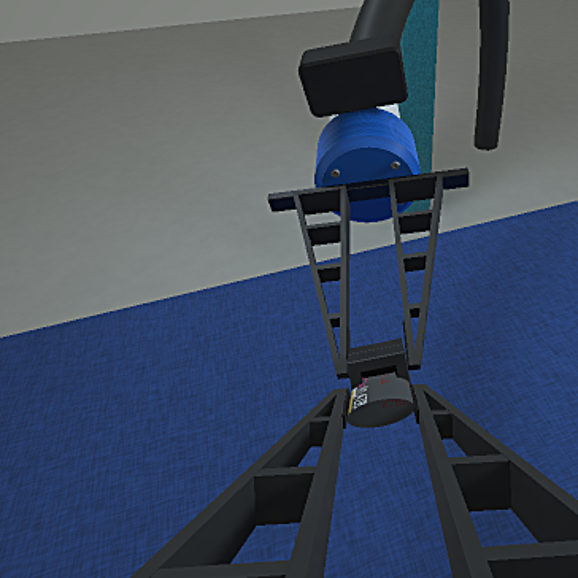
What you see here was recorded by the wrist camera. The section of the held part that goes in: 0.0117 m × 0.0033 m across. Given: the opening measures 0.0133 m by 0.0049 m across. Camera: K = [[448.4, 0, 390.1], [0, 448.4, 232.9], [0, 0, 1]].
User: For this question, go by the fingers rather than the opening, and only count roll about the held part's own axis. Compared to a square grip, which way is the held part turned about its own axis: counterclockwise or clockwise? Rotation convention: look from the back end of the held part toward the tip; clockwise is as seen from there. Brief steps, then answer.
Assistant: Across its tip, its midline runs from (364, 382) to (395, 376)
Square in the fingers, that would run from (364, 380) to (395, 378)
So it's rolled about 8° counterclockwise
=> counterclockwise
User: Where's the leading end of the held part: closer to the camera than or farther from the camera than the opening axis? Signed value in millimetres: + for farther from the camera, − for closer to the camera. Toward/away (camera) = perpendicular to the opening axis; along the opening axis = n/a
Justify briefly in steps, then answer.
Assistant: Tip at (380, 379), opening at (379, 375)
Gap along the axis ≈ 4.5 mm
Pushed straight in, it lands at (379, 376)
Its miss has a component of 0.8 px farther from the camera
Scale that way ≈ 2.76 px/mm
Offset = 0.8 / 2.76 = 0.3 mm
=> 0.3
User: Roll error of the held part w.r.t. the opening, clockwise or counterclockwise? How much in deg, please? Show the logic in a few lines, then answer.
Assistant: Across its tip, its midline runs from (364, 382) to (395, 376)
Matched to the opening, that would run from (364, 382) to (395, 376)
So it's rolled about 0°
=> 0 deg
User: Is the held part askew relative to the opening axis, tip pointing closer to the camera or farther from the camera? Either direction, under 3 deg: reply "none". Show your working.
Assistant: If it were straight, the held part would be seen about 17° from end-on
It's seen about 17° from end-on
Its back end leans 17 - 17 = 0°
=> none
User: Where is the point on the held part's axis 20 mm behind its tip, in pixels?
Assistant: (380, 399)
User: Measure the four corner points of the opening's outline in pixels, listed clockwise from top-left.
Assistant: (360, 372), (395, 365), (398, 378), (362, 385)
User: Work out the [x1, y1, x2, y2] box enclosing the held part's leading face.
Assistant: [363, 372, 396, 387]
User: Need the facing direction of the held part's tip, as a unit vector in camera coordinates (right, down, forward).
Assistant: [-0.03, 0.03, 1.00]
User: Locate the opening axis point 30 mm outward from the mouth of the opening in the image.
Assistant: (380, 404)
